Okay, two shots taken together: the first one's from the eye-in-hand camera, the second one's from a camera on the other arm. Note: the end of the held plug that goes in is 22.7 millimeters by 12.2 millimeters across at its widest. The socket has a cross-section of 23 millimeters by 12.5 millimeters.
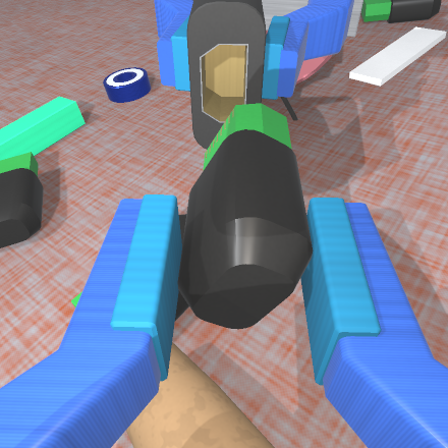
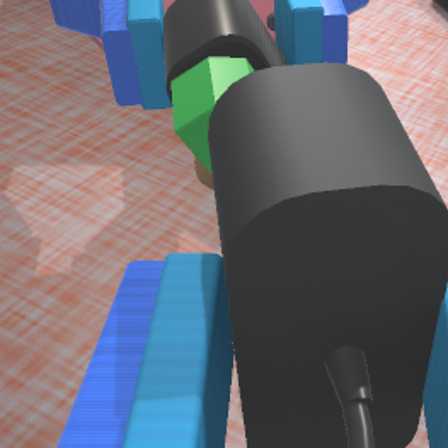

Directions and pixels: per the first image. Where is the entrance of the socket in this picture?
[223, 85]
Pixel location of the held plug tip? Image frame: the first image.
[240, 140]
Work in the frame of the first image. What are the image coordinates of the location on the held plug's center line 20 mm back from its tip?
[240, 191]
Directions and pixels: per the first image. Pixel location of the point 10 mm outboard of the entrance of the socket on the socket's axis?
[223, 102]
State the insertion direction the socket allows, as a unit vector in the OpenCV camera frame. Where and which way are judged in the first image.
[0.02, -0.69, 0.72]
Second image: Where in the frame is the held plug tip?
[251, 165]
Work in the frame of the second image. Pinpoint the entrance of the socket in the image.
[306, 225]
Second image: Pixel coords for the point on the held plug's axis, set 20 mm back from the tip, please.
[238, 102]
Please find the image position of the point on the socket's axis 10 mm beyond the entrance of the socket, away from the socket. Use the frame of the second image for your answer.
[293, 180]
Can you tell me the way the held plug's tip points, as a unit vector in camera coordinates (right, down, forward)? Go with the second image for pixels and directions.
[0.18, 0.68, -0.71]
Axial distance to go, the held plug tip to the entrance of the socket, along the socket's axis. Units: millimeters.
21.2 mm
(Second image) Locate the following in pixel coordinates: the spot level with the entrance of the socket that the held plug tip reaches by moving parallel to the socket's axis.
[271, 254]
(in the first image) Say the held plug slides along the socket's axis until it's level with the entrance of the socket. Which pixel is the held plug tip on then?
[239, 99]
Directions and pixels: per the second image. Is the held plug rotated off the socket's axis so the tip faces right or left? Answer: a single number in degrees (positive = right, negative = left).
-0.2
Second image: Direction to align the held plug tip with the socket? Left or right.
Right
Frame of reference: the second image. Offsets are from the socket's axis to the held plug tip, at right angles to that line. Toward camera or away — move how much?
3.5 mm toward the camera.
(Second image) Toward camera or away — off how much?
3.5 mm away from the camera.
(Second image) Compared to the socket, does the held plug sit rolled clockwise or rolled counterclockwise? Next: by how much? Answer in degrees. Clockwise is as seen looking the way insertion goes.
29.3° clockwise
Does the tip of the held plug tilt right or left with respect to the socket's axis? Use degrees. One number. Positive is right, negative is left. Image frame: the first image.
0.3
